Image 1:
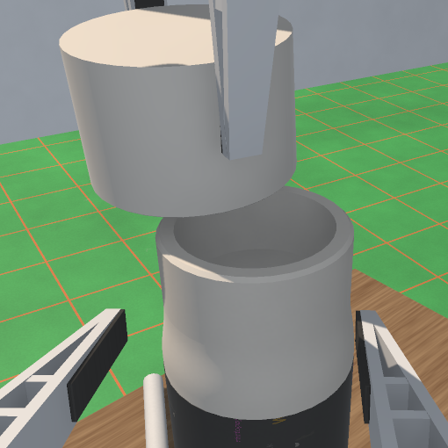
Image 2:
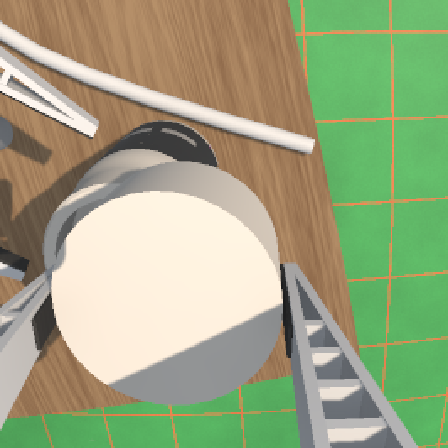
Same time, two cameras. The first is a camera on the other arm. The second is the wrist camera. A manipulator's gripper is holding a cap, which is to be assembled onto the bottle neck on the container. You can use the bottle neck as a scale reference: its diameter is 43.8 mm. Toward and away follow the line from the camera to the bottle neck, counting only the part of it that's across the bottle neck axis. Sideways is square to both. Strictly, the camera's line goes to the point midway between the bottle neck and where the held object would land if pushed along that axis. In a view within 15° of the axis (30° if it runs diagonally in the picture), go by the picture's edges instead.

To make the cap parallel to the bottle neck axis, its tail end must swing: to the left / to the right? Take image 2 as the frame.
Right
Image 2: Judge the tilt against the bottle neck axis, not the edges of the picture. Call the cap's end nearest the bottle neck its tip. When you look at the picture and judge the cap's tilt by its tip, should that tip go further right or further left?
The tip should go further left.
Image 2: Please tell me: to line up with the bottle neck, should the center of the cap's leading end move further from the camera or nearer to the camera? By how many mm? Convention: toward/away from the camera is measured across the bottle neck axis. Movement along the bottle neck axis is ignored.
13.1 mm further
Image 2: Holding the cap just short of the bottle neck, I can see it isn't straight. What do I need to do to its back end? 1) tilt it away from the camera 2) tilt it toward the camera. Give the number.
1
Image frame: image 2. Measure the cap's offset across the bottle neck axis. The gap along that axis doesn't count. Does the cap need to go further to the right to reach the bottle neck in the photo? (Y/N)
N
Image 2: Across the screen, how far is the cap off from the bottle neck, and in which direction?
15.3 mm to the right
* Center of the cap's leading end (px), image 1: [196, 166]
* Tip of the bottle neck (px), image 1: [255, 224]
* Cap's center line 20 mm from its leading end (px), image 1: [185, 83]
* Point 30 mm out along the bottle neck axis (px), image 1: [251, 92]
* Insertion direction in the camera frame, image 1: [-0.02, 0.86, 0.50]
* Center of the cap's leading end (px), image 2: [183, 254]
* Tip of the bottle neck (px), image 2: [117, 261]
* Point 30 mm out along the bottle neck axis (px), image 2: [89, 315]
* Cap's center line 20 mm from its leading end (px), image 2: [171, 285]
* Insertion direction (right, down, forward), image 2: [0.01, -0.30, 0.96]
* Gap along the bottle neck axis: 7.8 mm
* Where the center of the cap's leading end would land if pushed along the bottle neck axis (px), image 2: [186, 242]
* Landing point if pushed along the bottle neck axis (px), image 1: [198, 196]
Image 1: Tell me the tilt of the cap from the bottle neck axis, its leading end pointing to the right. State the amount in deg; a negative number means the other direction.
2
